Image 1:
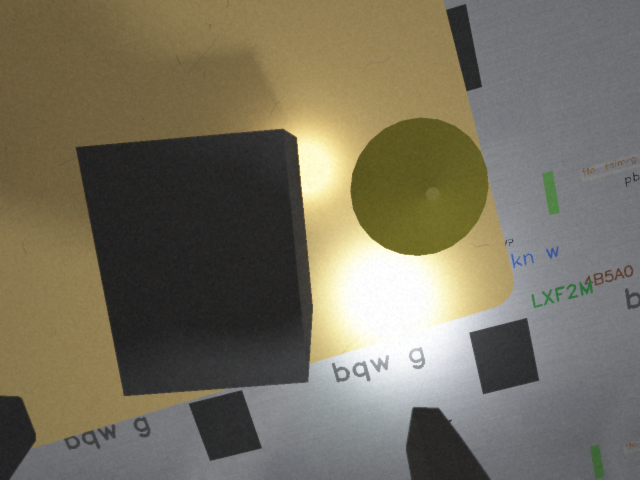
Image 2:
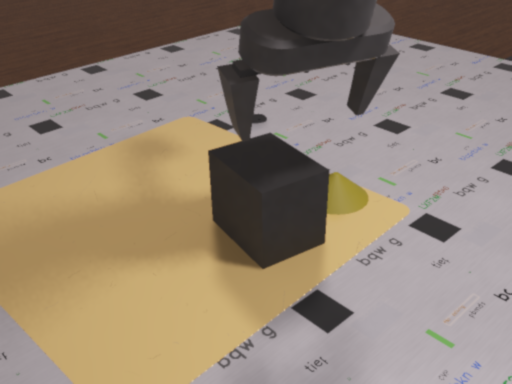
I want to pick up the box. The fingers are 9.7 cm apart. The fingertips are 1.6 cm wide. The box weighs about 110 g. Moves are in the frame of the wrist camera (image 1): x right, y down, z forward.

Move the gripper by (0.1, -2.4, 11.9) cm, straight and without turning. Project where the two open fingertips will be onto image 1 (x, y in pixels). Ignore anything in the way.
(182, 279) and (364, 284)

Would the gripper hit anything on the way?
Yes

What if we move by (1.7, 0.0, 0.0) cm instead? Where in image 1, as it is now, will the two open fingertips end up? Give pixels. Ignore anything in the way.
(96, 416) and (475, 426)

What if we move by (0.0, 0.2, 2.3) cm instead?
(79, 392) and (393, 400)
